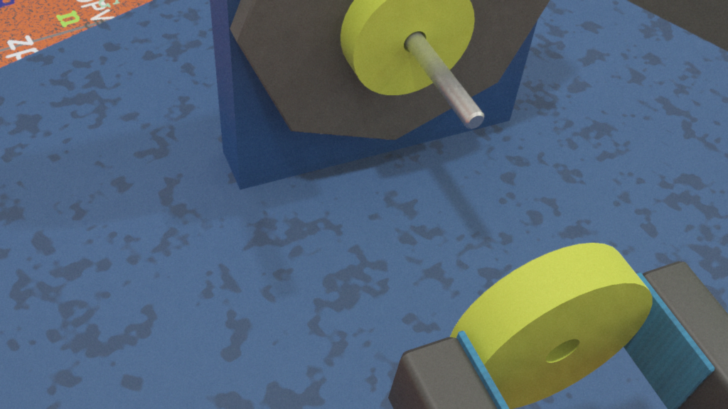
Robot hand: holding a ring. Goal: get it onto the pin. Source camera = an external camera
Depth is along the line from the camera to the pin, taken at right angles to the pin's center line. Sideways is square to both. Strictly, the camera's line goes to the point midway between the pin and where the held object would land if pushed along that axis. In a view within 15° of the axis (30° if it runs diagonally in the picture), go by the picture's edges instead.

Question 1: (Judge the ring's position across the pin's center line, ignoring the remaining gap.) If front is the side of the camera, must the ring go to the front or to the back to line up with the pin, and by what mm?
To the back, 24.1 mm.
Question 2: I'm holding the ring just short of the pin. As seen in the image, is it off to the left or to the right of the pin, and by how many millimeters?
To the left, 15.1 mm
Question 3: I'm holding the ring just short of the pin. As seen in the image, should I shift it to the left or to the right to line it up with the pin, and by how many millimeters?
To the right, 15.1 mm
